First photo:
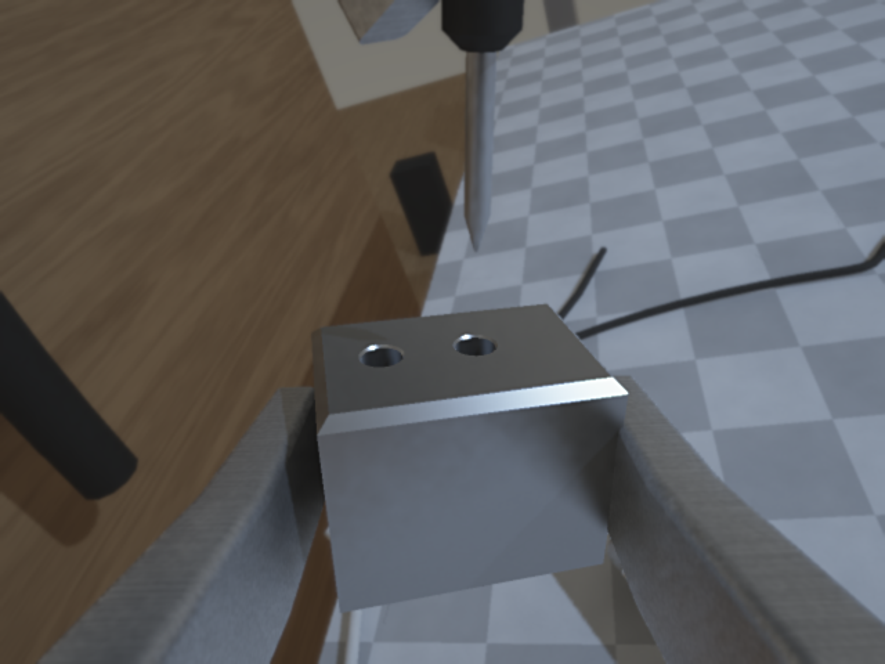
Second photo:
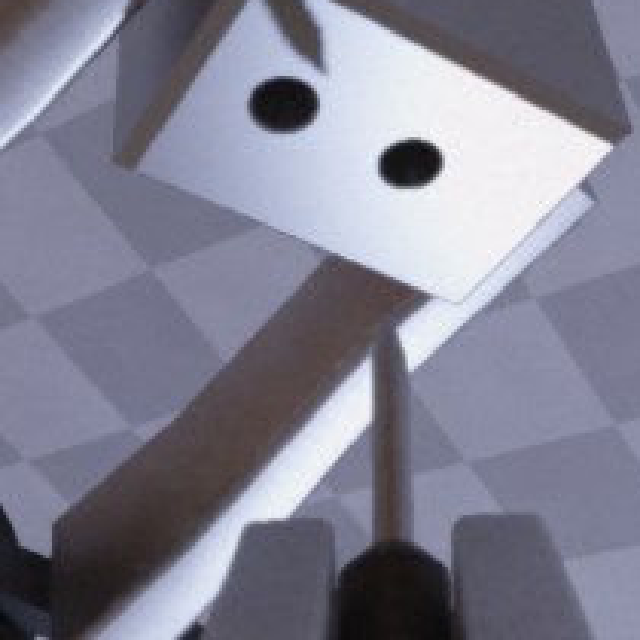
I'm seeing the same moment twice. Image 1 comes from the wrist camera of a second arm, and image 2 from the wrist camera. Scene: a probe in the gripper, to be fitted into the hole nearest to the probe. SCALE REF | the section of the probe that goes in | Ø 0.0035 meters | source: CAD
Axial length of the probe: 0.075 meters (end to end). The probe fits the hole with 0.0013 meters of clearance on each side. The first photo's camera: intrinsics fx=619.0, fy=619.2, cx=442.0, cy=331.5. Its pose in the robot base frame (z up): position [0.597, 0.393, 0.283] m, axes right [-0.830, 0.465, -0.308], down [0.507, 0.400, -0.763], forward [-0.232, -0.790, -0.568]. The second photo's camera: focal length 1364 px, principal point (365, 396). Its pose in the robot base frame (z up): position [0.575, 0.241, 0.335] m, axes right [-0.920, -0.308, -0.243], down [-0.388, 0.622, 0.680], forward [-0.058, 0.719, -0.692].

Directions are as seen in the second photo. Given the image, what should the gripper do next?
Swing the probe's rear end 4° to the right and 4° nearer to the camera, pivoting on its tip. Move the probe 4 mm to the right and 3 mm nearer to the camera. Then push it straight in.
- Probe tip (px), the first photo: (476, 251)
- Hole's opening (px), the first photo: (475, 344)
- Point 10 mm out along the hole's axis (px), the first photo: (476, 284)
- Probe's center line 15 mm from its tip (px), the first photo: (479, 138)
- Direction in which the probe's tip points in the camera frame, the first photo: [0.01, 0.84, 0.55]
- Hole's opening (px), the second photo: (410, 164)
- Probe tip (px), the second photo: (388, 314)
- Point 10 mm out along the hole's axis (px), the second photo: (421, 235)
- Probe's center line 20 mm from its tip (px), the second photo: (392, 502)
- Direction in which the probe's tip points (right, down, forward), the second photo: [-0.01, -0.82, 0.57]
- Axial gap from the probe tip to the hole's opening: 17 mm
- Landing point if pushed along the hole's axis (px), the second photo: (373, 190)
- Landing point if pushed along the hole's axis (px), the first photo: (474, 360)
